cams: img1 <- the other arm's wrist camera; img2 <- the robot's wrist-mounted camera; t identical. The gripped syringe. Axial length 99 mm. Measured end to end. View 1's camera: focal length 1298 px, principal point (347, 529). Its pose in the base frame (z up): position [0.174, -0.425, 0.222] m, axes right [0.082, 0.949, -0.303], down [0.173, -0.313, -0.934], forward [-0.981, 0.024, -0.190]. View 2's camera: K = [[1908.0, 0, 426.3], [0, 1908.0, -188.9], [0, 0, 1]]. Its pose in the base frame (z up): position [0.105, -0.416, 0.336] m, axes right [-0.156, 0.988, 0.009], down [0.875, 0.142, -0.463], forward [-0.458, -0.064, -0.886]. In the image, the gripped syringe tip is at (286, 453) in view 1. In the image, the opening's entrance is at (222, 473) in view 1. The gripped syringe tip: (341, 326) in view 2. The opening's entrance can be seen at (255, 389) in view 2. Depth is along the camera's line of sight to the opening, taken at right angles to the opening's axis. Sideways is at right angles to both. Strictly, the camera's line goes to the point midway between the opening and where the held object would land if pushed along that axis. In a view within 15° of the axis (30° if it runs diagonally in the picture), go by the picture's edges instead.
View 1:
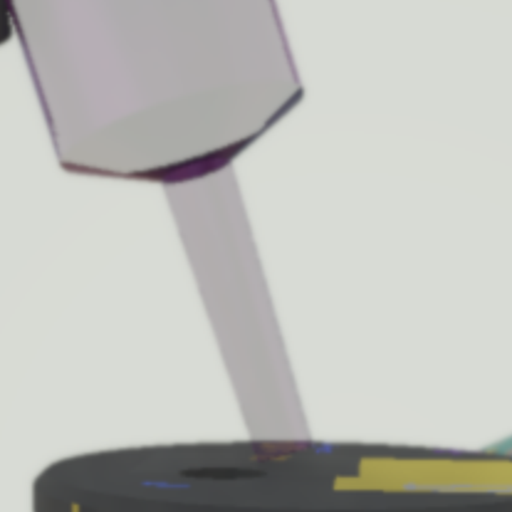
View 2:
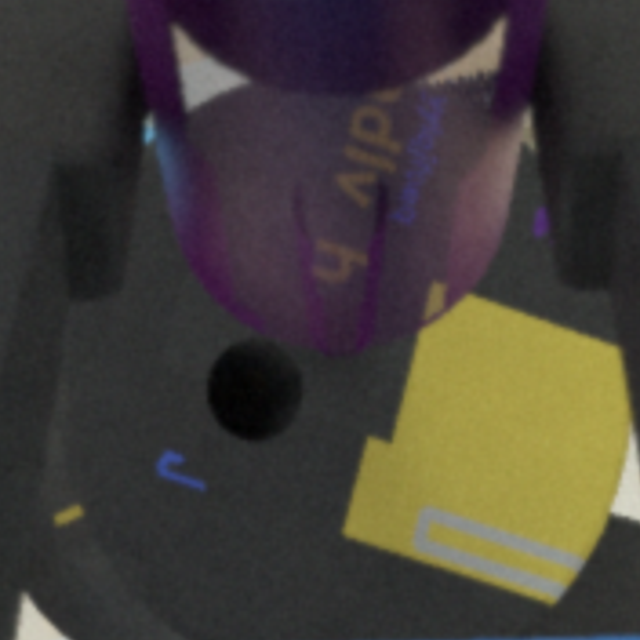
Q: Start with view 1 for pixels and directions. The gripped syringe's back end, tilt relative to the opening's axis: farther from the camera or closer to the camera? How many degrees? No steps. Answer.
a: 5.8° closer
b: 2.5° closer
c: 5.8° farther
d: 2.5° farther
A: c
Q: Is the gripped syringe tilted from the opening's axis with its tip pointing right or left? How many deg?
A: Right, 18.2°
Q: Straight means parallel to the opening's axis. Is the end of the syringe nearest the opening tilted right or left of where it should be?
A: right
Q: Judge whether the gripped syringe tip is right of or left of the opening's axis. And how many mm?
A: Right, 4.6 mm
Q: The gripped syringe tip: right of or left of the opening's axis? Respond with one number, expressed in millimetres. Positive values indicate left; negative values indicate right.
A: -4.6
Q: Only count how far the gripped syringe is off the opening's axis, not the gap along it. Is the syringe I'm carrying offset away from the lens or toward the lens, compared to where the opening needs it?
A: It's offset away from the lens.
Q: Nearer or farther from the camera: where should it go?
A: nearer
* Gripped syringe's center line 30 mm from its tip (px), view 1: (159, 56)
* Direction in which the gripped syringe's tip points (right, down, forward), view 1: [0.30, 0.95, 0.09]
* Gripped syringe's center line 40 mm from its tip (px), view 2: (339, 58)
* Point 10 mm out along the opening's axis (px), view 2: (297, 367)
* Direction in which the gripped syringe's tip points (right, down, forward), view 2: [-0.03, 0.55, 0.84]
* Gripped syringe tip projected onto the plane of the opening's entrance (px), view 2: (337, 328)
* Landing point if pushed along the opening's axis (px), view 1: (286, 465)
